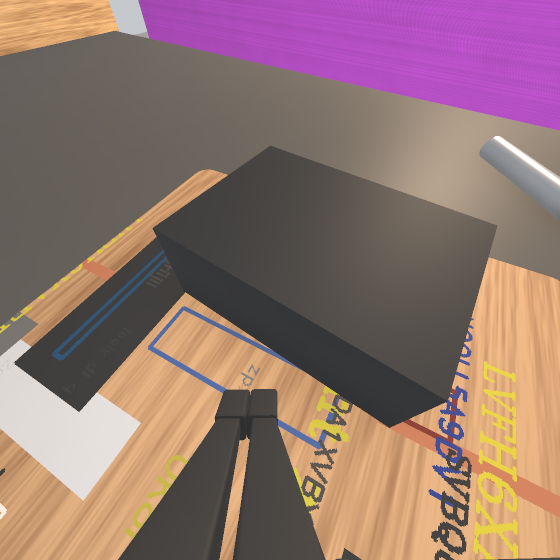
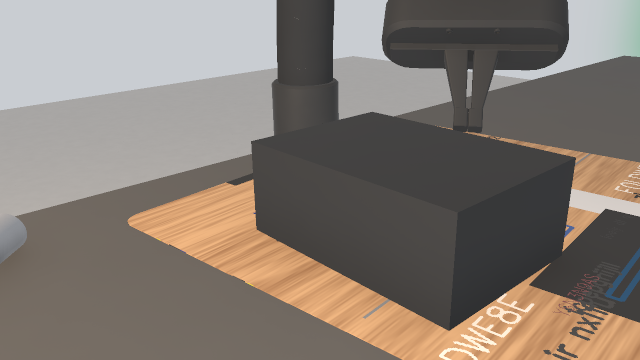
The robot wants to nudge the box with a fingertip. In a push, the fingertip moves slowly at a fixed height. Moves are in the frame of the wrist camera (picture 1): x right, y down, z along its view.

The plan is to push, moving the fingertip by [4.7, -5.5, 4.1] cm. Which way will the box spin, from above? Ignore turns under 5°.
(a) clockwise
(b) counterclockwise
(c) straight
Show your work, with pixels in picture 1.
The push goes from [250, 400] to [346, 262].
In picture 1, it goes mostly up.
The center of mass is at [319, 262]. Projected to the push's height, it's at [324, 239].
The push's line passes right of the center of mass.
Pushing up, right of the center of mass, turns it counterclockwise.
Answer: b

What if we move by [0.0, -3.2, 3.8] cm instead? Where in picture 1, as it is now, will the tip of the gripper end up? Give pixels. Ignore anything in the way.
[258, 305]

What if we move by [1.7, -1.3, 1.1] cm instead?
[295, 358]
